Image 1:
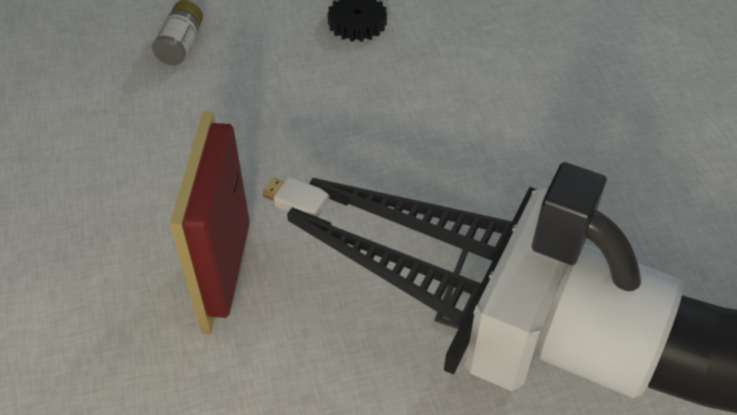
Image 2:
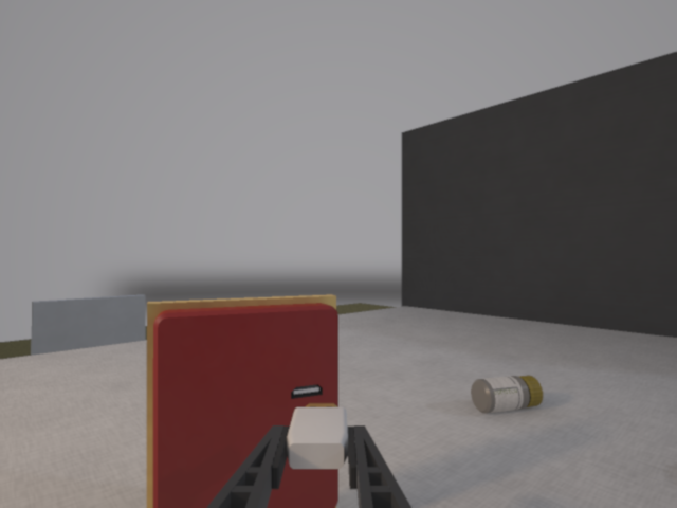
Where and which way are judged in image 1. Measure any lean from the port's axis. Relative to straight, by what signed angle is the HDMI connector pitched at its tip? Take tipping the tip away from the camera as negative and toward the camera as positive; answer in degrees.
-14.1°

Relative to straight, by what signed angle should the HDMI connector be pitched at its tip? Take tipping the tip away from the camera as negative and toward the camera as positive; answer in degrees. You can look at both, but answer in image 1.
+14.1°

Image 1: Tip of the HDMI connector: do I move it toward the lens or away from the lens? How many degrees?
Toward the lens, 14.1°

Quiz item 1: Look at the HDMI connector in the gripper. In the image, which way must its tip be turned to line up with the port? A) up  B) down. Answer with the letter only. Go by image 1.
B

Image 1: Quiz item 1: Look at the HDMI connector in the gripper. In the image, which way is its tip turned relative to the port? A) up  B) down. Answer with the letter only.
A

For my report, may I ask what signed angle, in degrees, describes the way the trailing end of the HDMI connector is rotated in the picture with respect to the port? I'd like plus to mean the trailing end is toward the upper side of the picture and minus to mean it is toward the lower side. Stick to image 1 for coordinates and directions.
-16.4°

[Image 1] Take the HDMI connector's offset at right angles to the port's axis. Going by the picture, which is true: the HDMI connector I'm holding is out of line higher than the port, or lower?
lower

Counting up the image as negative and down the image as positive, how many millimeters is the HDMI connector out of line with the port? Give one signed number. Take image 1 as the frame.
+0.7 mm
